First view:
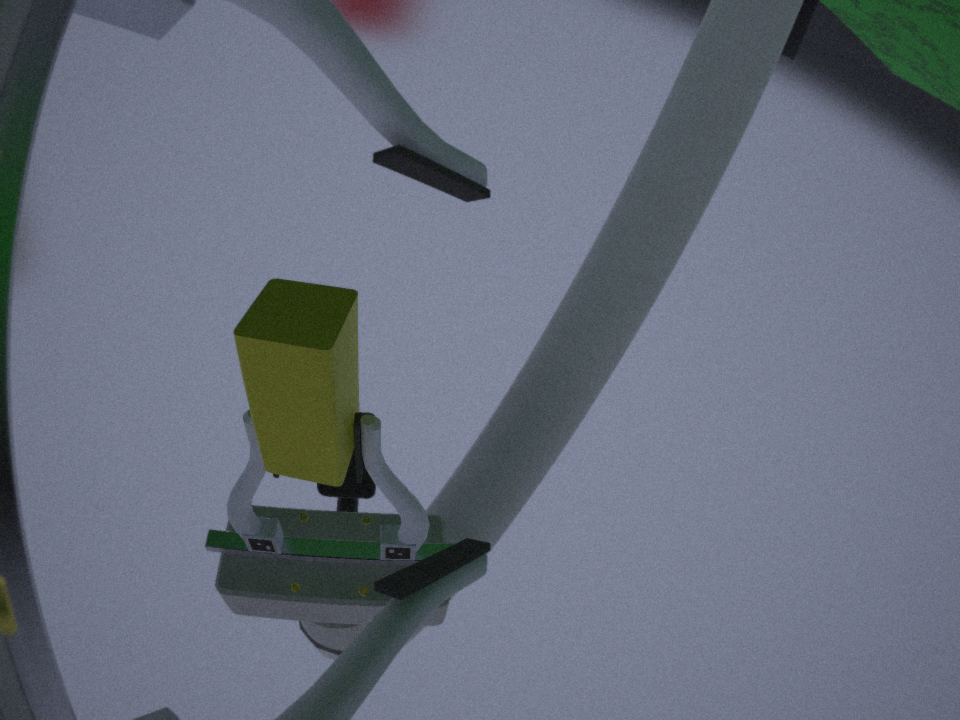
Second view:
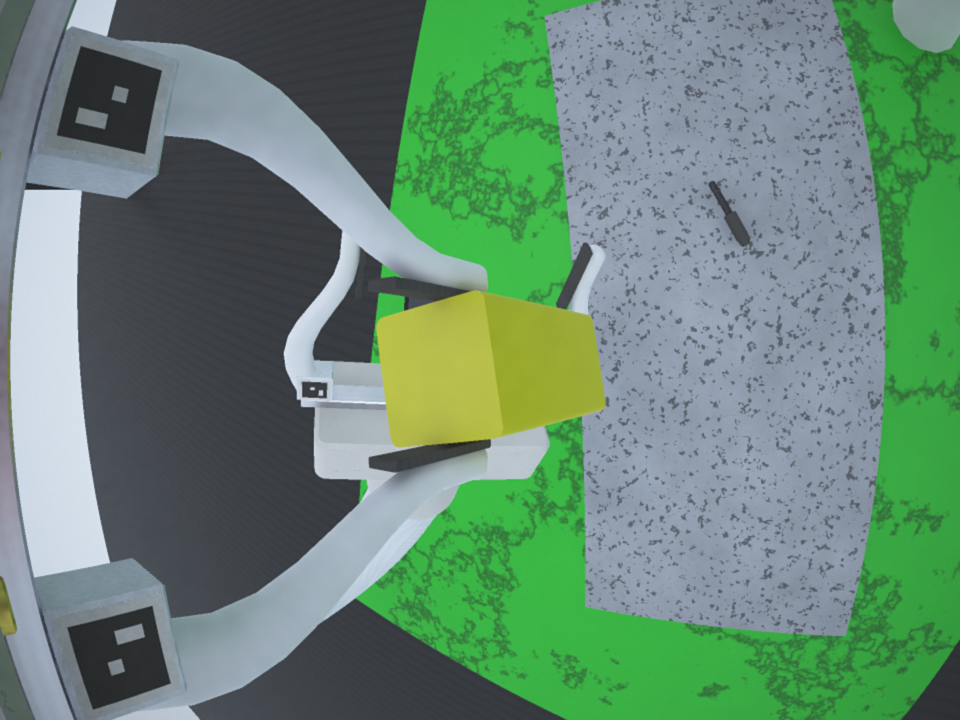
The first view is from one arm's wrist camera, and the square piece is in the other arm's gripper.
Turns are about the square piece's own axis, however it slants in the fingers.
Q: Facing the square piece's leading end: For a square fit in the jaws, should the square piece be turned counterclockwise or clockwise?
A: Counterclockwise
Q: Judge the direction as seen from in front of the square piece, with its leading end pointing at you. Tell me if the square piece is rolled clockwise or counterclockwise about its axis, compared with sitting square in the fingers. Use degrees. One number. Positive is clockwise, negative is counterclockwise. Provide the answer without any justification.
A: +10
